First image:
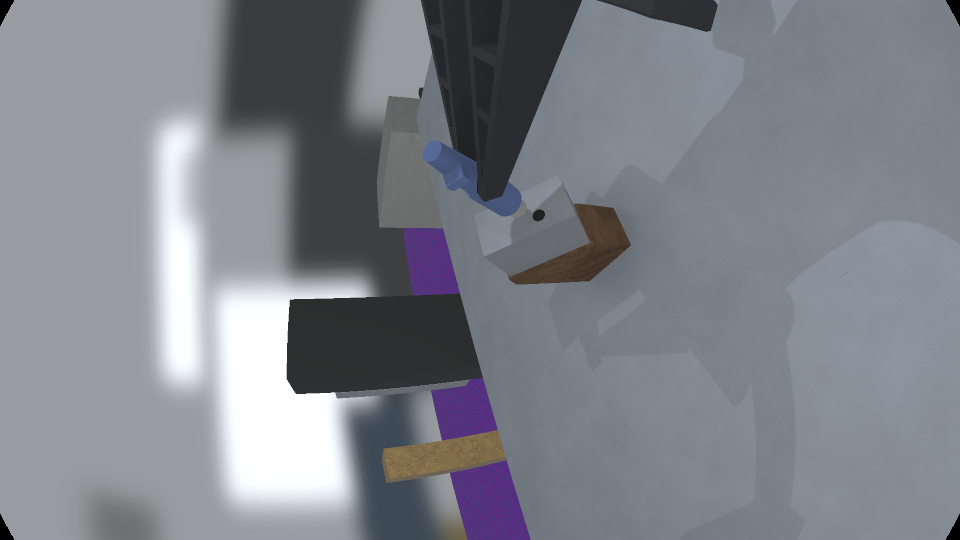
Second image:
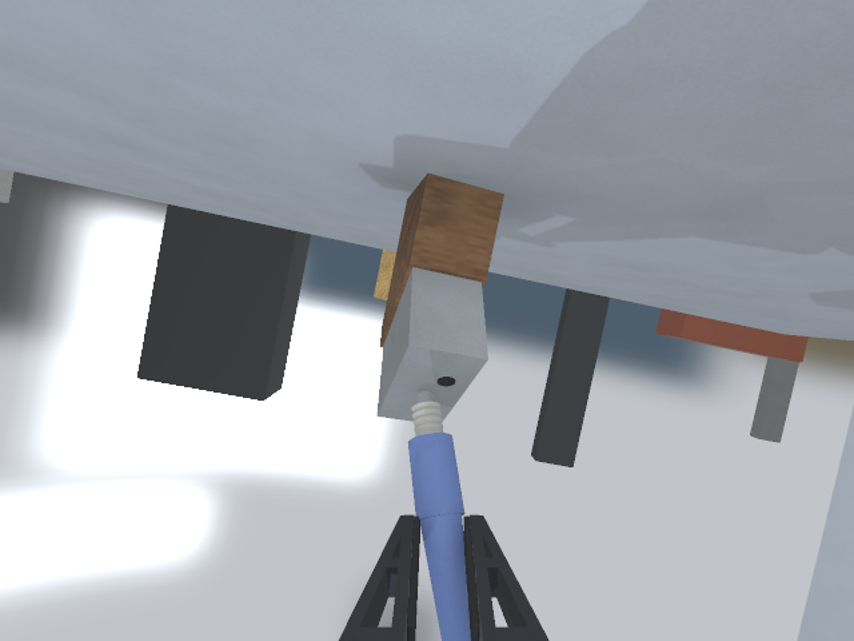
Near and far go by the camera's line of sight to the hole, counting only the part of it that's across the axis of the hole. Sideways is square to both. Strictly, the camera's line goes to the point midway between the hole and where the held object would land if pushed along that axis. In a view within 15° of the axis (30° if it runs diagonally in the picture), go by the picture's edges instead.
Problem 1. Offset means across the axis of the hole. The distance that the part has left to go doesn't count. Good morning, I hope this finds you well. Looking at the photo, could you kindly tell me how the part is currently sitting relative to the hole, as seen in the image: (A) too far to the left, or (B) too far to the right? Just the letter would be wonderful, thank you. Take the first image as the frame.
A
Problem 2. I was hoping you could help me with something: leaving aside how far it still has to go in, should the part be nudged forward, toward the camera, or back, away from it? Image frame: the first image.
forward
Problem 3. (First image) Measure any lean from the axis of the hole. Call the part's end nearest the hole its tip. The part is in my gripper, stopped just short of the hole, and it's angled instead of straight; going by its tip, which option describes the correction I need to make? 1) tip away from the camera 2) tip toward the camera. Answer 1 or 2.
2
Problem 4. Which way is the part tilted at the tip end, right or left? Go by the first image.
Right
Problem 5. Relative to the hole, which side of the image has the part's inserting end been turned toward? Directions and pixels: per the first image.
Right
